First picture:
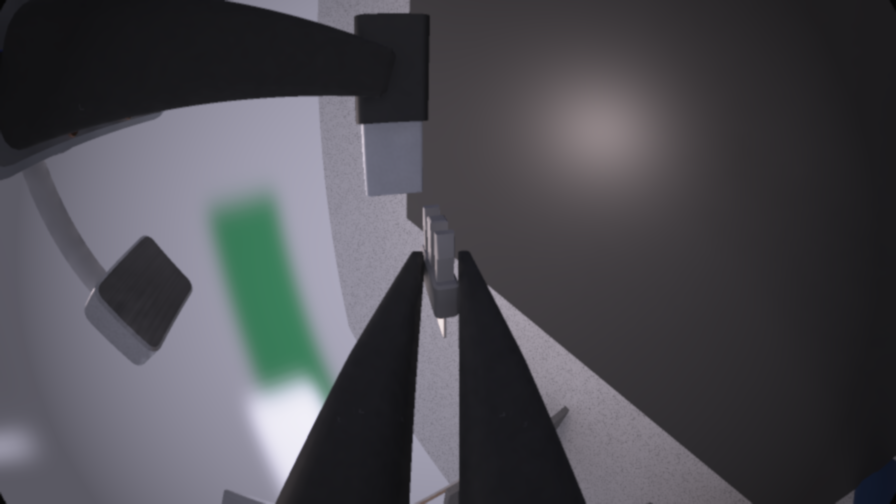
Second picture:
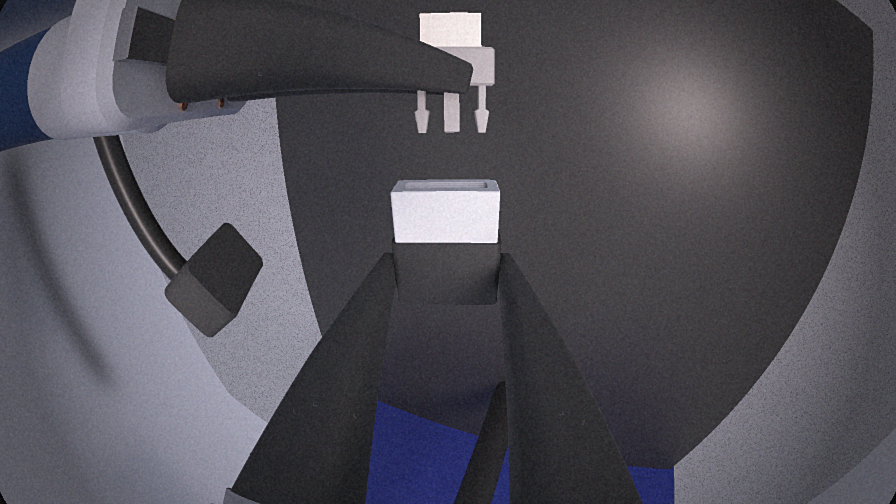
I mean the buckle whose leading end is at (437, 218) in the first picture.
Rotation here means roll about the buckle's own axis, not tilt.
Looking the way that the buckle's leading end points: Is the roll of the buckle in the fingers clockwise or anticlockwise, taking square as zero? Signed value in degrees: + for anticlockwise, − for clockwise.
-14.6
